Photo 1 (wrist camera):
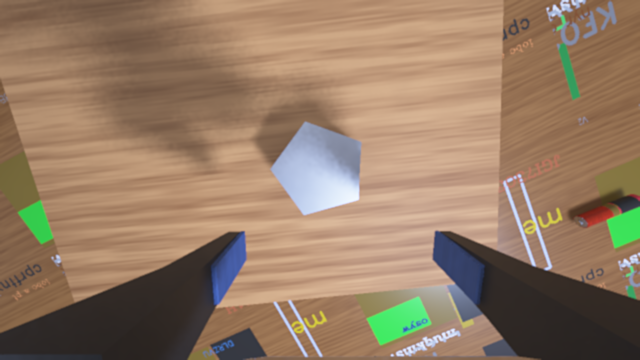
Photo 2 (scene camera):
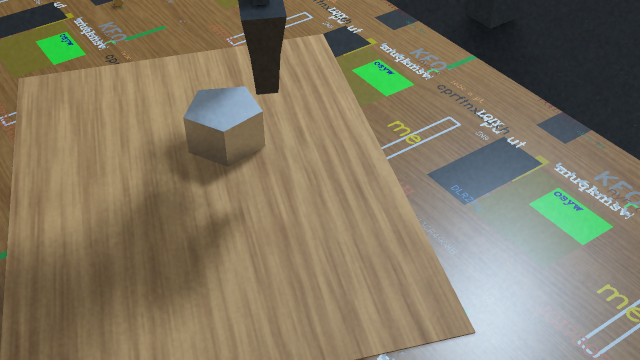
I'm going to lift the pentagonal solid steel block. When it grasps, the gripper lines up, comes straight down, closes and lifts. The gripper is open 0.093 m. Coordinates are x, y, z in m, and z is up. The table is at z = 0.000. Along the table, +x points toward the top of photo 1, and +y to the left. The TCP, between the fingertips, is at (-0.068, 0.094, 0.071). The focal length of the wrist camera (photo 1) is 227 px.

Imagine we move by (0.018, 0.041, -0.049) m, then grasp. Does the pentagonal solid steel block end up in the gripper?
No
